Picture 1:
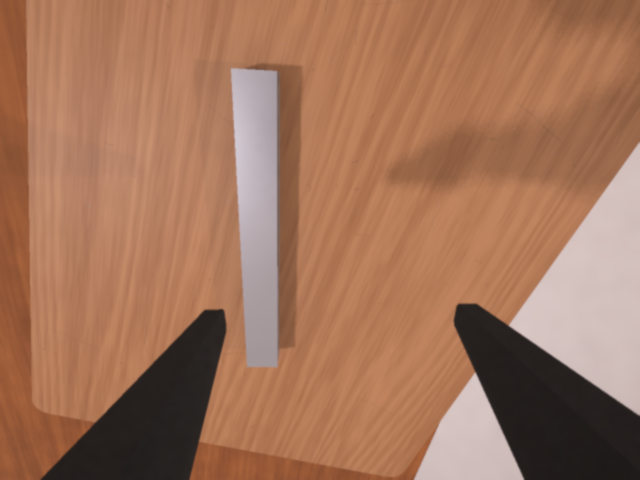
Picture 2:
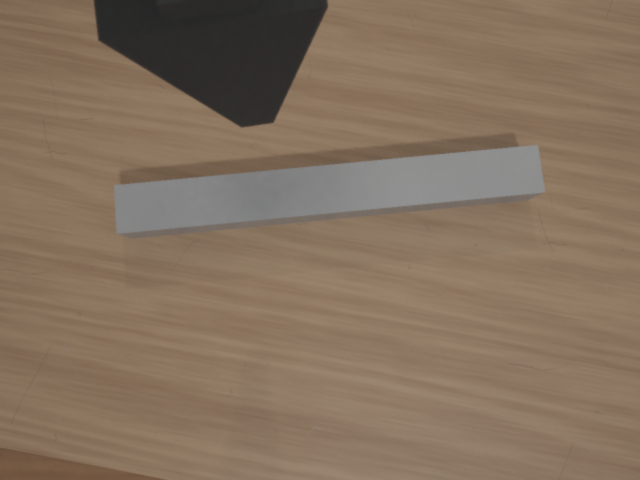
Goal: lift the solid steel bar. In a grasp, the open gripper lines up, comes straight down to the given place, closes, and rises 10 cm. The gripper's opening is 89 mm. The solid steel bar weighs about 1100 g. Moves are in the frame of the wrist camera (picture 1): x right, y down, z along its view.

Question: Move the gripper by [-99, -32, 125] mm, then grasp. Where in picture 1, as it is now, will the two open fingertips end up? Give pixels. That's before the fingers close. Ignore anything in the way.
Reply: [143, 237] and [259, 235]

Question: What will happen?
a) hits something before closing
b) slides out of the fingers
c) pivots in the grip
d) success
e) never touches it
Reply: a

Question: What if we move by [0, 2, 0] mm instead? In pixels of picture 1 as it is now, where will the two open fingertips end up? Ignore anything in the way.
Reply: [225, 324] and [455, 318]

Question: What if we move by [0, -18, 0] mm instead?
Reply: [225, 270] and [455, 265]
